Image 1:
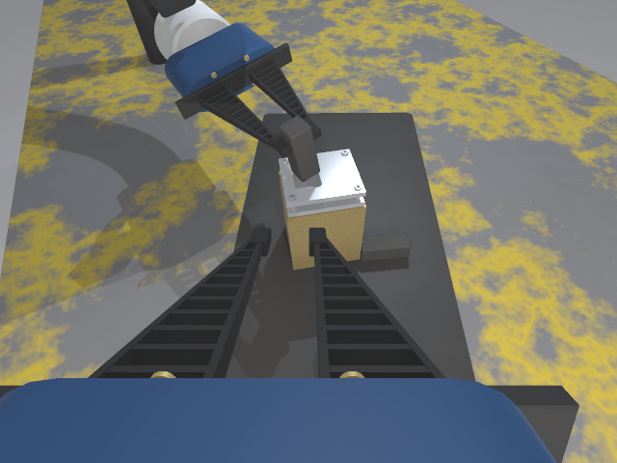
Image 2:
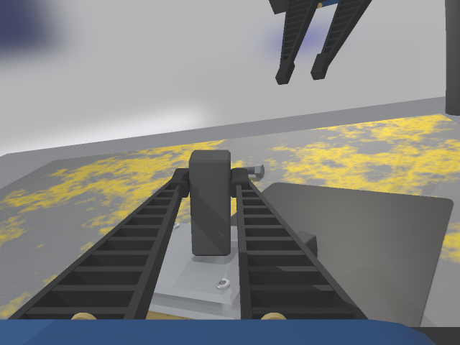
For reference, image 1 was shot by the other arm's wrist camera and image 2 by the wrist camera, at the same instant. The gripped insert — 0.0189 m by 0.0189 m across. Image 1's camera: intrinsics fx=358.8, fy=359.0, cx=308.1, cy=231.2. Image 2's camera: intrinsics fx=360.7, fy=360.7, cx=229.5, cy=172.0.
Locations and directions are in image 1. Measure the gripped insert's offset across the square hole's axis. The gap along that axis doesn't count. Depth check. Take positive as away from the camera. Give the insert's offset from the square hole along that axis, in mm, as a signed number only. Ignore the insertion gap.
+4.2
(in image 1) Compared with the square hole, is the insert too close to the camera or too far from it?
Too far
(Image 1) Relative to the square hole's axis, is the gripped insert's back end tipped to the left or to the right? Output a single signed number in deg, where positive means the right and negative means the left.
-8.1
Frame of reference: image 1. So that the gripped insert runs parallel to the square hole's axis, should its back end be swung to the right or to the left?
right
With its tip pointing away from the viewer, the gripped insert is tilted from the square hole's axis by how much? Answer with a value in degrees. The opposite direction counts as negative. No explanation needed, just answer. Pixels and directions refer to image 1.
5.5
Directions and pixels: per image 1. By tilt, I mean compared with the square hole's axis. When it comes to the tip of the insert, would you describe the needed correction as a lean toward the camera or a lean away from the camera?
Toward
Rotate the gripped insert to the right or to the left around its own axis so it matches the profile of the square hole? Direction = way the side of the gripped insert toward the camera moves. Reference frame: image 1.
left
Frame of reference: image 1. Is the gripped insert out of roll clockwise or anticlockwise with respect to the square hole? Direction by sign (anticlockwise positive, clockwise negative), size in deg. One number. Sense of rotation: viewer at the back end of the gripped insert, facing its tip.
23.2
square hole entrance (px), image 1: (307, 179)
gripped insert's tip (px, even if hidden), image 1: (306, 171)
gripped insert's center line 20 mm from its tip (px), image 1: (301, 154)
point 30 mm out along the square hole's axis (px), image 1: (305, 150)
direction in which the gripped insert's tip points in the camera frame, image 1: [0.17, 0.54, 0.82]
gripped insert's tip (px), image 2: (212, 246)
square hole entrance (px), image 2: (217, 250)
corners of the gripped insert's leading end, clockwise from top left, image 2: (197, 238), (228, 238), (228, 255), (194, 255)
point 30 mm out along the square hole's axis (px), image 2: (206, 198)
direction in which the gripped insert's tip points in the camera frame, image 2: [0.00, 0.94, 0.33]
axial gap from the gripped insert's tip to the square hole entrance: 4.7 mm
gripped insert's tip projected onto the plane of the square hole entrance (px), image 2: (213, 254)
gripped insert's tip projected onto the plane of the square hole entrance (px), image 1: (306, 175)
